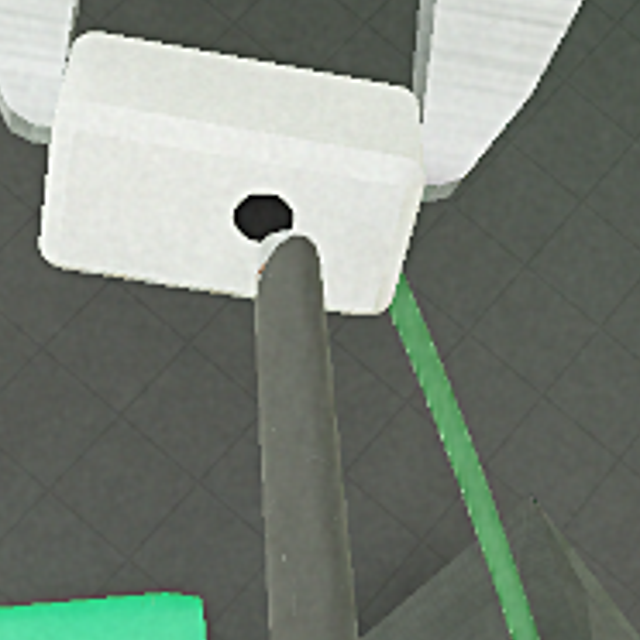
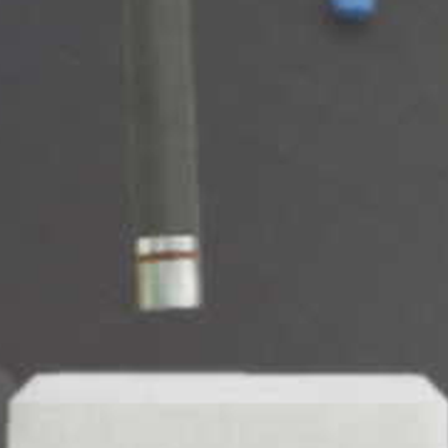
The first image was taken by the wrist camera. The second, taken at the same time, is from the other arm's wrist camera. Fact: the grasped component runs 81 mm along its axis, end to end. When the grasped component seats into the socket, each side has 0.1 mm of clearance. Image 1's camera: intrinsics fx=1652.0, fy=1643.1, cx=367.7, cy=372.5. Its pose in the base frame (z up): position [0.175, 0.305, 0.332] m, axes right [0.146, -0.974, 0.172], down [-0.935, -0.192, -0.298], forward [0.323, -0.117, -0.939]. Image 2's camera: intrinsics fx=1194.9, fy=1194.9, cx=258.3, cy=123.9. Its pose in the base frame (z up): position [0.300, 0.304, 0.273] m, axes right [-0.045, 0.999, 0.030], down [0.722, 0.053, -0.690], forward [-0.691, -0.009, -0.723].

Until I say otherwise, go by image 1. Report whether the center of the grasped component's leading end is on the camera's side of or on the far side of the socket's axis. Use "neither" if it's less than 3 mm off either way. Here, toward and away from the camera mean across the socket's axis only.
neither

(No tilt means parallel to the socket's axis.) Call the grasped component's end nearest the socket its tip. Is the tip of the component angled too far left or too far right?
Too far left

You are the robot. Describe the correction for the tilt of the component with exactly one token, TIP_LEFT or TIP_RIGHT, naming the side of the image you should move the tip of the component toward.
TIP_RIGHT

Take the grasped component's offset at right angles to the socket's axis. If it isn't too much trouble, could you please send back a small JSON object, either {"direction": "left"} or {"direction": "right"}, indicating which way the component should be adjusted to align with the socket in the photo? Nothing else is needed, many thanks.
{"direction": "left"}

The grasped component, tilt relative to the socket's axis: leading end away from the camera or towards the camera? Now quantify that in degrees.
0°

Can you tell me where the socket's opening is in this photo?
x=263, y=218

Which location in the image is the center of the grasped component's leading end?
x=284, y=254

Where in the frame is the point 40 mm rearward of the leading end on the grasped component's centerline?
x=306, y=547

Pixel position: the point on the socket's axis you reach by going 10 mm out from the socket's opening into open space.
x=260, y=276

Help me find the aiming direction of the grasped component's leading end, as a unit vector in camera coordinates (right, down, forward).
[-0.08, -0.64, 0.76]

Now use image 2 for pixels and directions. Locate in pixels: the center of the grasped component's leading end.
x=170, y=307

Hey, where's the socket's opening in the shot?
x=194, y=375

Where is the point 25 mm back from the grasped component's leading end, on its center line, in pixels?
x=158, y=42

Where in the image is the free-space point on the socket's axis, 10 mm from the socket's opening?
x=195, y=264

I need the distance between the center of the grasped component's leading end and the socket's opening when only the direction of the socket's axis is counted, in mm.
6.1 mm

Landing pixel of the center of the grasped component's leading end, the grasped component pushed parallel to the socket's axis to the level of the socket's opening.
x=169, y=375

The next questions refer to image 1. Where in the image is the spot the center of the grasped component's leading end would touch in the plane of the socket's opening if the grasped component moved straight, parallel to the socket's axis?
x=286, y=219

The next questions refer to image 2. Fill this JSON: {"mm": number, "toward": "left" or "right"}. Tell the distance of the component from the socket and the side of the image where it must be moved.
{"mm": 2.3, "toward": "right"}
